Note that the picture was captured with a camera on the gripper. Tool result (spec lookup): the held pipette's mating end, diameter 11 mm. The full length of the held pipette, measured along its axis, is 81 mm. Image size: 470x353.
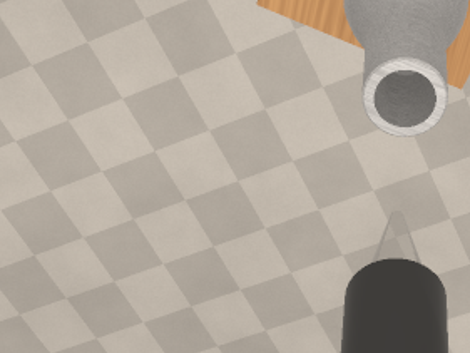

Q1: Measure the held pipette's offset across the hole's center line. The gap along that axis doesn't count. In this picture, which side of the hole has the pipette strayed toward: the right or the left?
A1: It has strayed toward the left.
